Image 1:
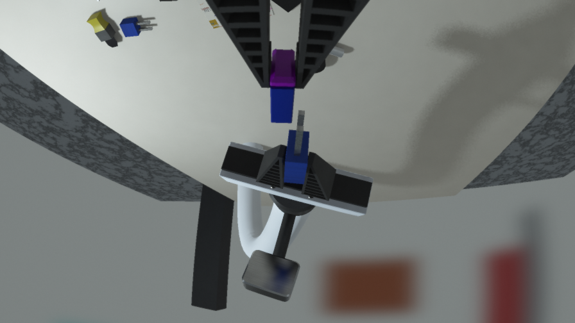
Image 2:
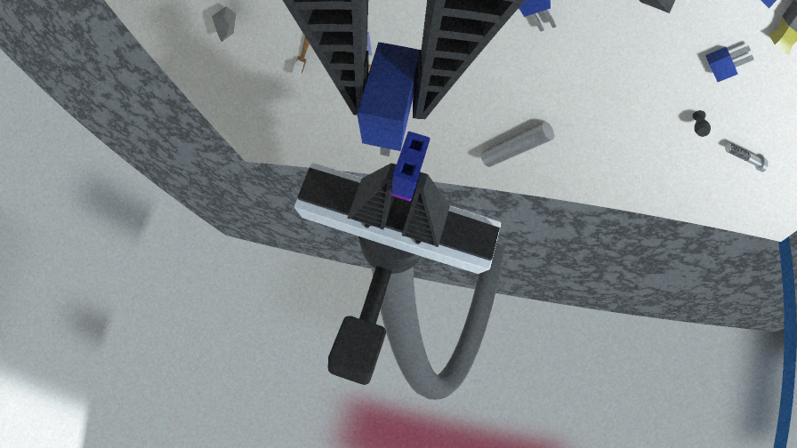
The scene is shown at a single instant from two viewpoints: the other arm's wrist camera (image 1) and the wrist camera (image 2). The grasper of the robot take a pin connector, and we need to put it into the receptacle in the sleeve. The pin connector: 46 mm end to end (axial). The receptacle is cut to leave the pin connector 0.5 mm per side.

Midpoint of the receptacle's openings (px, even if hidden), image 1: x=281, y=105
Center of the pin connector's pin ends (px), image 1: x=300, y=120
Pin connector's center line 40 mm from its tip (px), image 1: x=295, y=162
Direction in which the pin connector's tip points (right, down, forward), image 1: [0.04, -0.57, -0.82]
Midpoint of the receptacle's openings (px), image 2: x=412, y=156
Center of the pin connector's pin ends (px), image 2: x=389, y=137
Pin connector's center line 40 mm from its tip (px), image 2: x=390, y=89
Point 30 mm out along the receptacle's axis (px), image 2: x=419, y=121
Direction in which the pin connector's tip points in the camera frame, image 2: [-0.03, 0.14, 0.99]
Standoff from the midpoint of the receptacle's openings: 11.1 mm
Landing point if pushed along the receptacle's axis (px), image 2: x=388, y=149
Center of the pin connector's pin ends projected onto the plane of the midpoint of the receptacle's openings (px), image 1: x=302, y=106
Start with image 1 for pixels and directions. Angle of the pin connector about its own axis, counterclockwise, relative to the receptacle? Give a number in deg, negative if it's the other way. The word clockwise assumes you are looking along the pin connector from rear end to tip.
+5.4
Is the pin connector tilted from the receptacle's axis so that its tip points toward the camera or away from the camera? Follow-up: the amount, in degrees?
Away, 5.7°
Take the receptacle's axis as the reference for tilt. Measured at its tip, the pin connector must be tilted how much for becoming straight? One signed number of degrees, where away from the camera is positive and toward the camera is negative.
-5.7°
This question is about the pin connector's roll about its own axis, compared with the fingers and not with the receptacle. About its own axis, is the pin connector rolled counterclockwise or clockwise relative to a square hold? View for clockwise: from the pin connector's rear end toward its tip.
Clockwise
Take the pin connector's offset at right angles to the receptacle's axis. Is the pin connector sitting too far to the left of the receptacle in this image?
No
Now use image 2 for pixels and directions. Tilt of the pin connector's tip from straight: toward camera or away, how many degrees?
Away, 5.7°
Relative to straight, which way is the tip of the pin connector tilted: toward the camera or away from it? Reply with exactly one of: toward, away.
away
